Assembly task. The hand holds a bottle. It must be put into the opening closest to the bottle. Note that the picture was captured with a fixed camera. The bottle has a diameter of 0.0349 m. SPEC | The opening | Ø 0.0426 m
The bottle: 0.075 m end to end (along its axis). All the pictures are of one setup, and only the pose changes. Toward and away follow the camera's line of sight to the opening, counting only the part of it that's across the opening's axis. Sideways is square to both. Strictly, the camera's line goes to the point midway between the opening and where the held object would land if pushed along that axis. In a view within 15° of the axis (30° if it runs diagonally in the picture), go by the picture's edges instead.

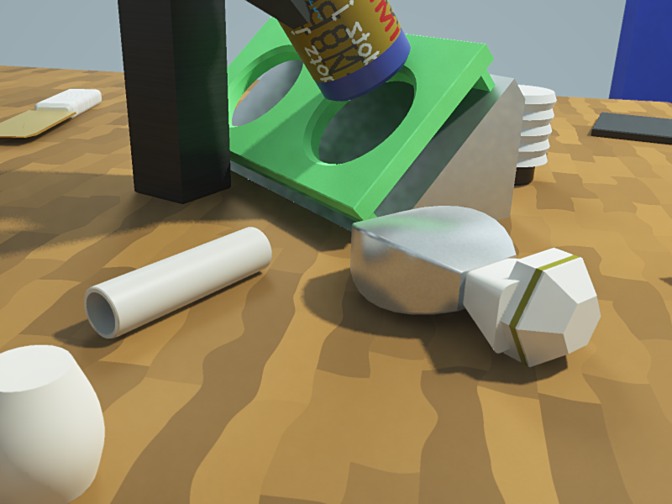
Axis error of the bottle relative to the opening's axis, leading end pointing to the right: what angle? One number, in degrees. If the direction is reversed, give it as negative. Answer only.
-7
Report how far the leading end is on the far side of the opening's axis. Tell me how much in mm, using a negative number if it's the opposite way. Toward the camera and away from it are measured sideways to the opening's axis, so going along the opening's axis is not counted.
+9.6
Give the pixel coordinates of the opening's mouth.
[357, 112]
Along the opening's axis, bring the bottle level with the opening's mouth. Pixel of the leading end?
[373, 81]

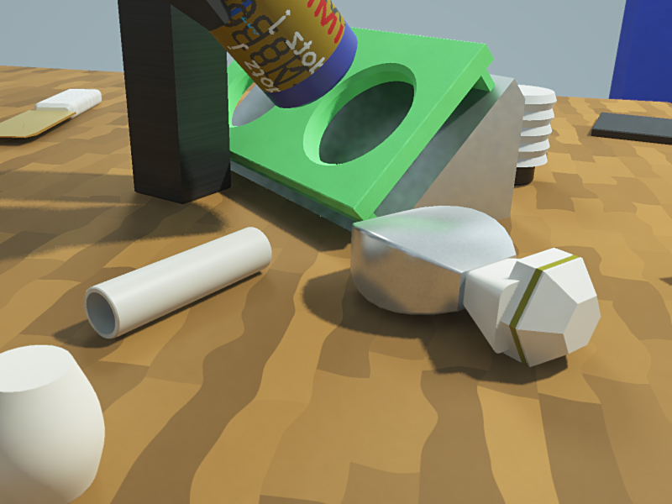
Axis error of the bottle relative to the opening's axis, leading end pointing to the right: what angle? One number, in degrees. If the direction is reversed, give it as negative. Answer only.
0
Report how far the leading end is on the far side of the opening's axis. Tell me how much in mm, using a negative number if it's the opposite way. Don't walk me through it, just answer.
+1.6
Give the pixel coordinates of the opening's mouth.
[357, 112]
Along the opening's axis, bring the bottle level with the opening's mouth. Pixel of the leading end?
[350, 115]

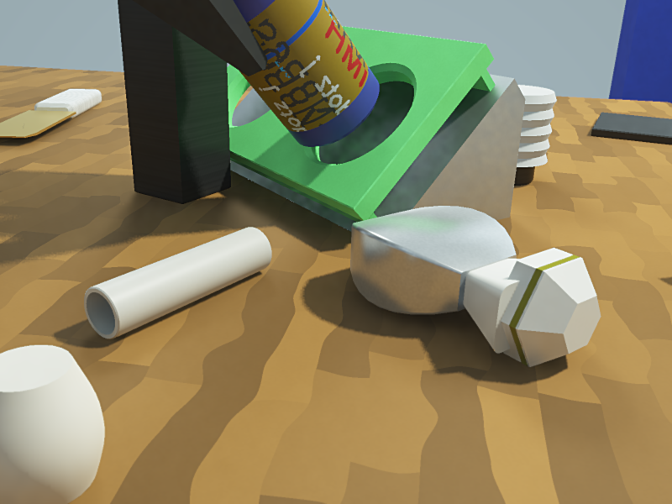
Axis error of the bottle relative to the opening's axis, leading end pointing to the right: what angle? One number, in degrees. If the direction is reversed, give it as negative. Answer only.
-2
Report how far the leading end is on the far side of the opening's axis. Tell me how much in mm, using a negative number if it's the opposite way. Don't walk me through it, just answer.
+2.4
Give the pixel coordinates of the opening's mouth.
[357, 112]
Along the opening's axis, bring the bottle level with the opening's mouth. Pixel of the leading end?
[343, 119]

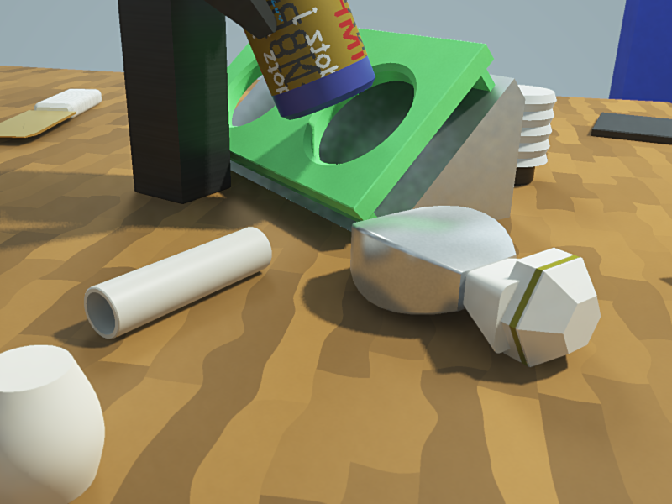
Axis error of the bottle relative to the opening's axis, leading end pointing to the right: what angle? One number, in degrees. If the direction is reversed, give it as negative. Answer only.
-17
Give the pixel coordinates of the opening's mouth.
[357, 112]
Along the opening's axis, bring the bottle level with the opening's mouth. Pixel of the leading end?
[345, 121]
